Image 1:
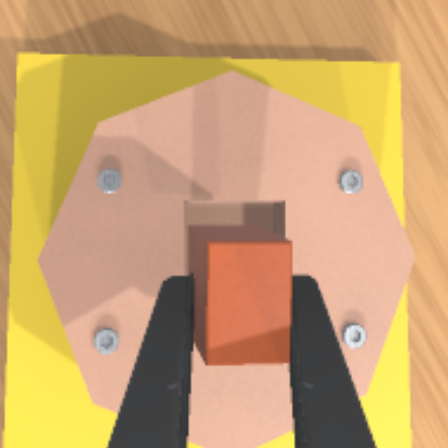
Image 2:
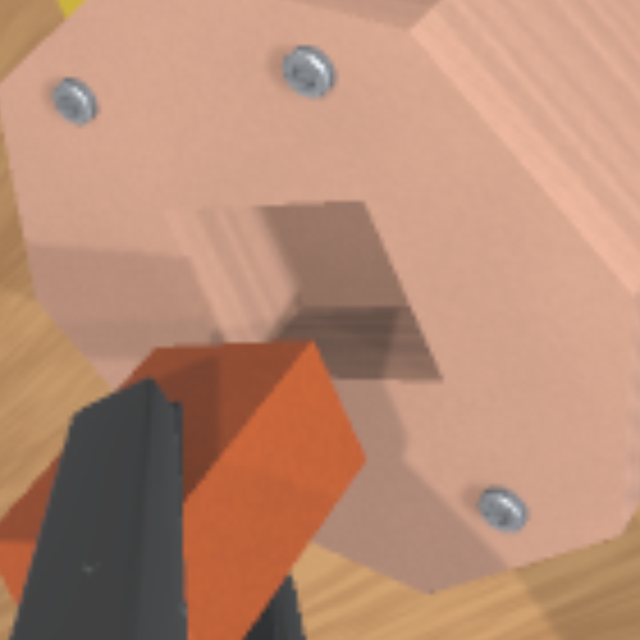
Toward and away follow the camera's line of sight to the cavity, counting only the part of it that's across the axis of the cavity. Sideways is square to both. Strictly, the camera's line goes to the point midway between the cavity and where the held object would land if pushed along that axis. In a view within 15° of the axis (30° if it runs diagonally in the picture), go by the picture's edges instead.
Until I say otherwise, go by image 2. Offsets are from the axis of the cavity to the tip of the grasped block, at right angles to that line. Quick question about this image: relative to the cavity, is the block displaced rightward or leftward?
It's displaced rightward.

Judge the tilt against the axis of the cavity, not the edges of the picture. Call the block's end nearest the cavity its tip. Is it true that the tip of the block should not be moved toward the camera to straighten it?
No

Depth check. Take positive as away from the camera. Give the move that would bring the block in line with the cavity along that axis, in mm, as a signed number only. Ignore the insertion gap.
-1.1

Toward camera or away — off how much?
1.1 mm away from the camera.

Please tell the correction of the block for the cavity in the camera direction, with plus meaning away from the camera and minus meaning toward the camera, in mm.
-1.1 mm
